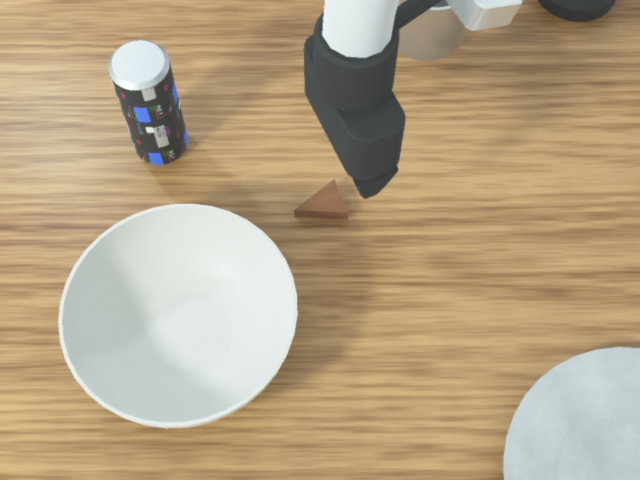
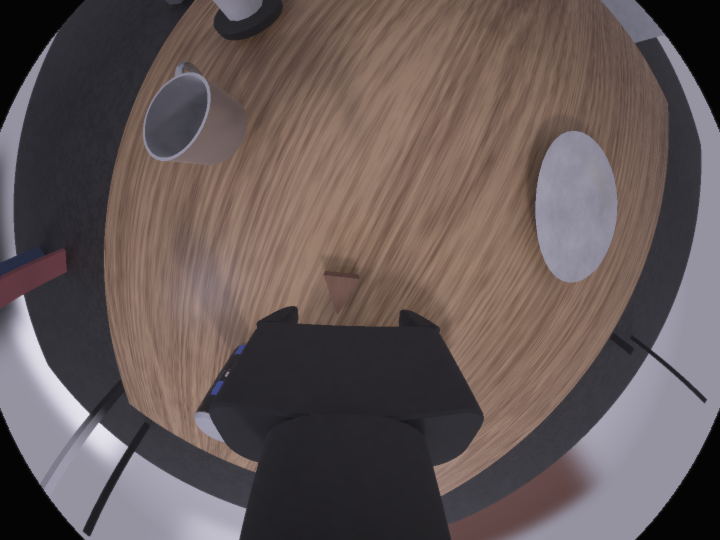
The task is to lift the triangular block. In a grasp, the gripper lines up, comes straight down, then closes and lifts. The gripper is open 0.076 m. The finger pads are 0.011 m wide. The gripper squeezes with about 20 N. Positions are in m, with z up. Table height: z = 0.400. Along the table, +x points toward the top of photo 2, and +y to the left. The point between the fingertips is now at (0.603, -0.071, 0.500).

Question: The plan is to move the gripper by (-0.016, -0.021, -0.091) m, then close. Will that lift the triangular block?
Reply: No.

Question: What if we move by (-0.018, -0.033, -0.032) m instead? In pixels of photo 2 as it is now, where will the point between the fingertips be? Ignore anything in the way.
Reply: (386, 315)

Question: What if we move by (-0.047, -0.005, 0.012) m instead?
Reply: (355, 372)

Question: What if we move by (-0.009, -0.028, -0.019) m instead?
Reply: (382, 313)

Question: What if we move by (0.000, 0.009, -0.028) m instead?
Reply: (338, 299)
